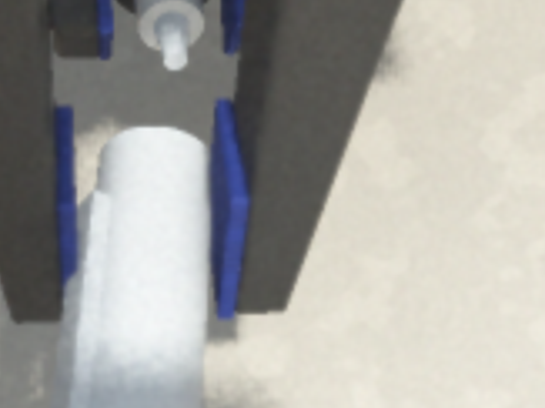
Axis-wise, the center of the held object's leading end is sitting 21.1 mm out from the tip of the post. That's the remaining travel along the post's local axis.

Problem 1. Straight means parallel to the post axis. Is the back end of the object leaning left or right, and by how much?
Left, 8°
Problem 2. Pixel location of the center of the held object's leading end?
[155, 162]
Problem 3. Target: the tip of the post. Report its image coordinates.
[175, 61]
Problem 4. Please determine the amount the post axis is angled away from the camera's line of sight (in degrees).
42°
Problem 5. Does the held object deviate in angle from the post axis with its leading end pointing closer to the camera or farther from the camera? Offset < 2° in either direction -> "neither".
Closer
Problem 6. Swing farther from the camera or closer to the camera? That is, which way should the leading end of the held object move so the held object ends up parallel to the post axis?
Farther
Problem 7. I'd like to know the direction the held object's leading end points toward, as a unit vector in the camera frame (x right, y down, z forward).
[0.10, -0.84, 0.53]
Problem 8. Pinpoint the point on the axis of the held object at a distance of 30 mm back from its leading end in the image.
[140, 355]
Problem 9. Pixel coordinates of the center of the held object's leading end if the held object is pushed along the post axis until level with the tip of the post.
[145, 57]
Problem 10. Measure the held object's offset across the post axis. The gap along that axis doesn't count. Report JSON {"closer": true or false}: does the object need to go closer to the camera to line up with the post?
{"closer": false}
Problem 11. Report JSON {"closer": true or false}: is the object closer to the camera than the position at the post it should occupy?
{"closer": true}
